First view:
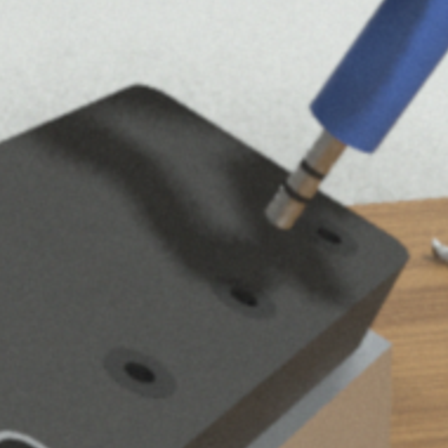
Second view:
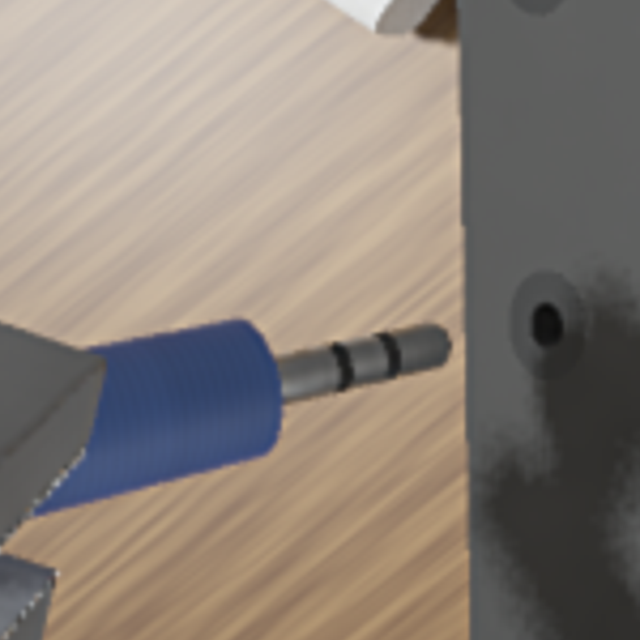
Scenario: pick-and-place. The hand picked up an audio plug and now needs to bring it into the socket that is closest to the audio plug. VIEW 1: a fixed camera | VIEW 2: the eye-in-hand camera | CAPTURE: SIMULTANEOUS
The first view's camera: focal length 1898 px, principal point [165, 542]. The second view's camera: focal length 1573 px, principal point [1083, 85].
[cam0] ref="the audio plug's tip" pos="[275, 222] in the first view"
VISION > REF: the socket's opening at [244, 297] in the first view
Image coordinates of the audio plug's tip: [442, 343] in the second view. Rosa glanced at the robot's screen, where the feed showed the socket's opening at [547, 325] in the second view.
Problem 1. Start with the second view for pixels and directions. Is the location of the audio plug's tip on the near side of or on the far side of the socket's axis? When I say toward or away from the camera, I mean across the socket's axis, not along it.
Near side
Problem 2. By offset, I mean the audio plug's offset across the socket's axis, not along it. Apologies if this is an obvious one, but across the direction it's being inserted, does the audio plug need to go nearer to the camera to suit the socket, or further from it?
further
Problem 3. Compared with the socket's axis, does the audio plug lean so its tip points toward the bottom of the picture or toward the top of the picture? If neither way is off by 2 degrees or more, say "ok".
Up
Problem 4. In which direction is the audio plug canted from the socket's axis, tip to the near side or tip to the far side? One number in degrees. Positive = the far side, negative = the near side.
-8
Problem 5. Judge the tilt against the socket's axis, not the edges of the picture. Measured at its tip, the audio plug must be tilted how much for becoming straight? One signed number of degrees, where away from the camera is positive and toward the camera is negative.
+8°
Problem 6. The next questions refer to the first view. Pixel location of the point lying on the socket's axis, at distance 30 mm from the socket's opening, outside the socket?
[353, 83]
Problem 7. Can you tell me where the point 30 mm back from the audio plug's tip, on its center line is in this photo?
[424, 12]
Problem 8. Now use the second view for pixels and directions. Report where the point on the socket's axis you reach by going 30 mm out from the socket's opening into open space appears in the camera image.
[168, 378]
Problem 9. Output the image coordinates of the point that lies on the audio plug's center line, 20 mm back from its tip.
[150, 410]
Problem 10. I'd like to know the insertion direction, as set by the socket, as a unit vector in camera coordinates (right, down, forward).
[0.50, 0.02, 0.87]
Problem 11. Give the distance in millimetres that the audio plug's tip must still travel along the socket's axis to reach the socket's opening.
10 mm
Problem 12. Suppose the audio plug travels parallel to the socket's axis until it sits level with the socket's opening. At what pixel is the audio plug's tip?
[554, 327]
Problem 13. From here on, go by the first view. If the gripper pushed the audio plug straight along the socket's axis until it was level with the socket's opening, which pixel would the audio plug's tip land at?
[238, 293]
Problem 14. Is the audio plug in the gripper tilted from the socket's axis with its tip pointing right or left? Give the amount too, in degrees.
Left, 8 degrees
